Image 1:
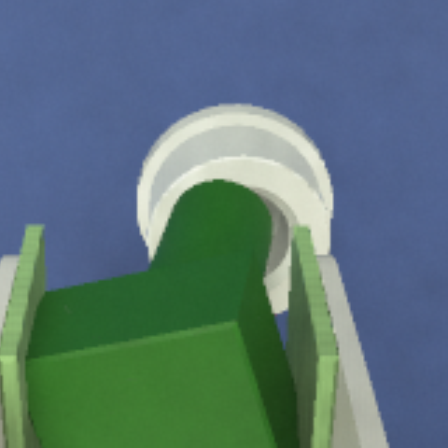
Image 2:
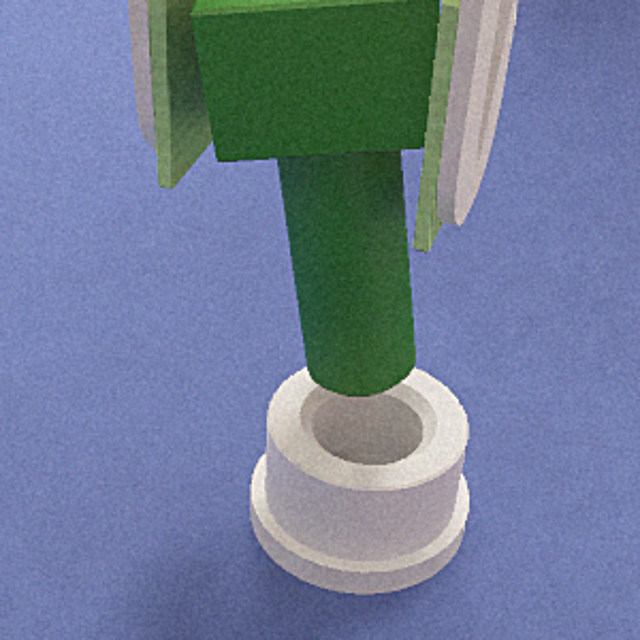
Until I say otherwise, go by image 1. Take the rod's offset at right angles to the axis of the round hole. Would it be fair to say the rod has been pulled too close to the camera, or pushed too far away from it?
pulled
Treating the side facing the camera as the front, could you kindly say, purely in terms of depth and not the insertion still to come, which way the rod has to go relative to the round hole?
Toward the back
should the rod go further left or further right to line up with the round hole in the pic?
further right
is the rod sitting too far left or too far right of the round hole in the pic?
too far left
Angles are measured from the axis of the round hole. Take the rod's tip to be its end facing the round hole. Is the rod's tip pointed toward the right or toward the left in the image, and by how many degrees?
Toward the right, 9.7°
